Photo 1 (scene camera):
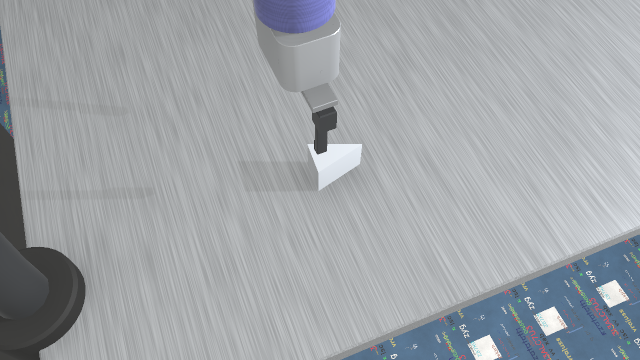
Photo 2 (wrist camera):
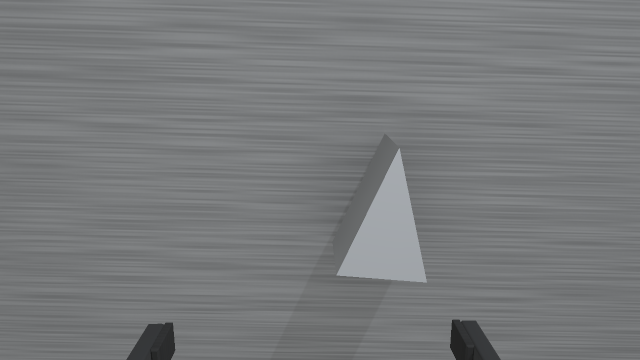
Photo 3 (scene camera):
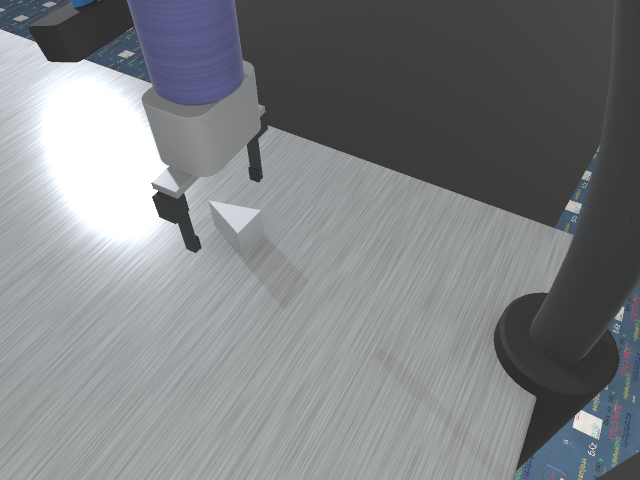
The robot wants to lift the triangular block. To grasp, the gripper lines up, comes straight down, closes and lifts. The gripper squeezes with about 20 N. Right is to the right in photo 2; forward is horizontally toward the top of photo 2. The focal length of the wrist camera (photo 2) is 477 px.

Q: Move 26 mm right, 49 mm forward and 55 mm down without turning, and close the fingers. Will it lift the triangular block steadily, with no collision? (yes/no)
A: yes

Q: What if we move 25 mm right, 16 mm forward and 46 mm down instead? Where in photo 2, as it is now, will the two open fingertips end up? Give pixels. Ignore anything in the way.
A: (270, 229) and (484, 228)
